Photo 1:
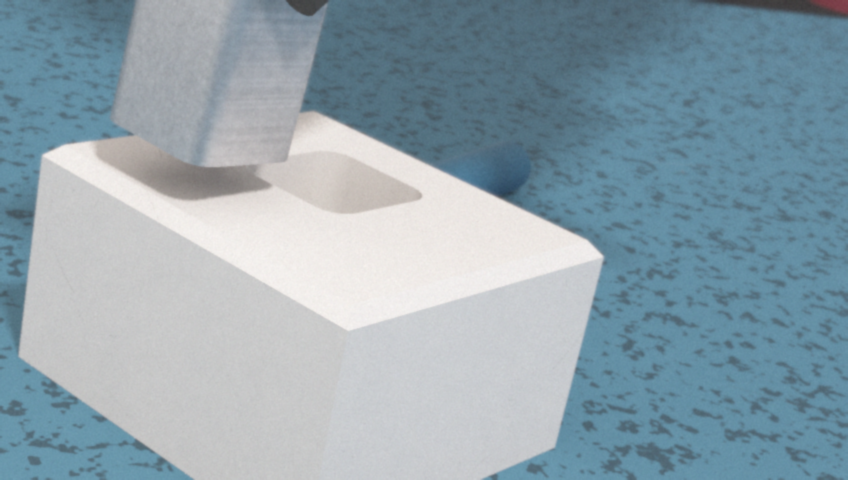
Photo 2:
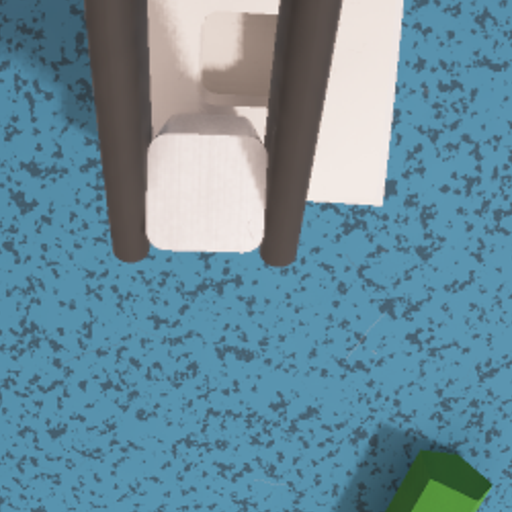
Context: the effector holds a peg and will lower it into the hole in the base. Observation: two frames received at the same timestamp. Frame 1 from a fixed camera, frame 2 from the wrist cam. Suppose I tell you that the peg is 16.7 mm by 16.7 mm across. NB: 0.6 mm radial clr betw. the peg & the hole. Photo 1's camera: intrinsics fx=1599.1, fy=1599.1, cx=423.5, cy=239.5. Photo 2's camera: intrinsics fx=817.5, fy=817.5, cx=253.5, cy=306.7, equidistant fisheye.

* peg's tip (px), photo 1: [199, 138]
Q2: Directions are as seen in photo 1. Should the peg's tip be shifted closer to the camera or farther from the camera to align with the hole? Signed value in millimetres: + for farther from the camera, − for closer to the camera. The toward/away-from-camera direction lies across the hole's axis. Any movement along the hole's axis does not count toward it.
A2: 9.2
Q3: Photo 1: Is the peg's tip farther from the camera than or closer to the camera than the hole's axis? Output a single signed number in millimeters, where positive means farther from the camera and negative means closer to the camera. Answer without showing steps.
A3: -9.2
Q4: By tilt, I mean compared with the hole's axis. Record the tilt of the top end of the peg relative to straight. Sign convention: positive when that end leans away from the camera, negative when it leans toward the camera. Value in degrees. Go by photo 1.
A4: 3°
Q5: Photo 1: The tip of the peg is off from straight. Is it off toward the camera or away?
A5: toward
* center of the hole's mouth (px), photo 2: [246, 60]
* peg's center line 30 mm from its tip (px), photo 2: [206, 184]
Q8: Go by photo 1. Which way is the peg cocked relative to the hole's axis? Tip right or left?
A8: left
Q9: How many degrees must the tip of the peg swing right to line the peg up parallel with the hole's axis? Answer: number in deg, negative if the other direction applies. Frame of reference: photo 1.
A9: 4
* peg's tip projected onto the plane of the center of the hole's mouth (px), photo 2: [209, 152]
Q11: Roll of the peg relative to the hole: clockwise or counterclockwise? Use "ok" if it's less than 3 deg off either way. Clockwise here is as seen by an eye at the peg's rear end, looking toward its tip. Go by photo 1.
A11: ok
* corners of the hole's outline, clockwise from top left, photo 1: [234, 164], [333, 148], [433, 197], [336, 217]
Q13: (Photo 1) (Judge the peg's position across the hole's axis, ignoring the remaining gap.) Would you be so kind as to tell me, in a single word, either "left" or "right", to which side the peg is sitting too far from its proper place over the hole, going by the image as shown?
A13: left
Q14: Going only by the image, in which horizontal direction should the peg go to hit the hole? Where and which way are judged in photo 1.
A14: Rightward
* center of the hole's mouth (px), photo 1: [334, 180]
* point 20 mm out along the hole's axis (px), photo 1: [363, 27]
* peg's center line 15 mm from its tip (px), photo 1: [228, 16]
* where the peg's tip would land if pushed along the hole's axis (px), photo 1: [192, 182]
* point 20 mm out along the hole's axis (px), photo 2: [247, 71]
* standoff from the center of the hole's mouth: 5.6 mm
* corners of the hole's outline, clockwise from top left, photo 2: [201, 10], [298, 16], [290, 109], [196, 104]
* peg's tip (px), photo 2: [208, 158]
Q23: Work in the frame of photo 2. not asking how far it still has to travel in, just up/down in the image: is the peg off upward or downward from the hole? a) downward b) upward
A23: a
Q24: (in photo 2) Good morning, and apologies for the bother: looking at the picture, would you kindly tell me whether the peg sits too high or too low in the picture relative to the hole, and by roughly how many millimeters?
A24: Too low, by 17.9 mm
